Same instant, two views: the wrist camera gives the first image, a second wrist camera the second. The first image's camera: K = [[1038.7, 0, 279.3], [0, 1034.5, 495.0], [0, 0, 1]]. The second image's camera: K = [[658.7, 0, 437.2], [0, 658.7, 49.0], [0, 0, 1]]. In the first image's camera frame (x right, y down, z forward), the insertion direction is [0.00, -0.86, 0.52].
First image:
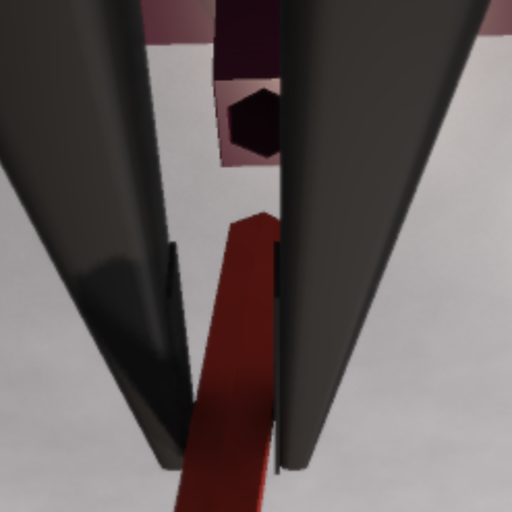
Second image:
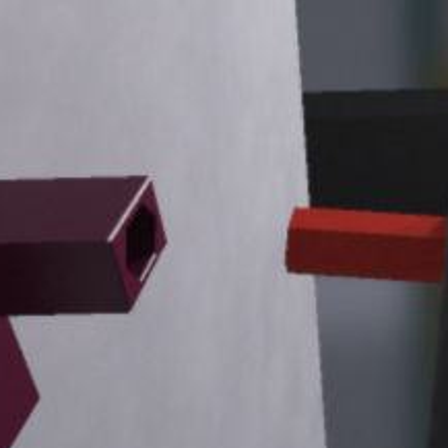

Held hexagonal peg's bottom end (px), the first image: [264, 240]
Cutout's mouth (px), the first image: [265, 124]
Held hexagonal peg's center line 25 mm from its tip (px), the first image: [244, 356]
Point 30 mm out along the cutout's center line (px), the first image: [264, 243]
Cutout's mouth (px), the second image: [141, 241]
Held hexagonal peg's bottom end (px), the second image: [290, 239]
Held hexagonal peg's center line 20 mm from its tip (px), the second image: [390, 246]
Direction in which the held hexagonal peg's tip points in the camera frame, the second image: [-1.00, -0.08, -0.04]
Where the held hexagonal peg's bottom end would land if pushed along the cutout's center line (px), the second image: [140, 244]
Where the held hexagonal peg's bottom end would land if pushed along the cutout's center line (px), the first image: [265, 120]

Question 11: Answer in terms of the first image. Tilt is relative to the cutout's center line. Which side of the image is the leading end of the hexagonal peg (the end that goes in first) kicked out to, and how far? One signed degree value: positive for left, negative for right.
-6.6°

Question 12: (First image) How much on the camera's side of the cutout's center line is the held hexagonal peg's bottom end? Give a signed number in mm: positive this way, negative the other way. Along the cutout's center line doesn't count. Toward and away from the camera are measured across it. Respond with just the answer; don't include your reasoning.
0.8

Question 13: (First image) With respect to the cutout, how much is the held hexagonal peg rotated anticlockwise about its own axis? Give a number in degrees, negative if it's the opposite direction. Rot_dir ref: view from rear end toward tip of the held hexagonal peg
-1.8

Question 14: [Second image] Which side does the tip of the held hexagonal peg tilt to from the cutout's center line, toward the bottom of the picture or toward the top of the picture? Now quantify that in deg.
5.3° up

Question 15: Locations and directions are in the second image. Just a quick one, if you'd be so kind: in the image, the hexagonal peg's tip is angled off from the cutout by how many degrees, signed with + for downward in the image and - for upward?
-5.3°
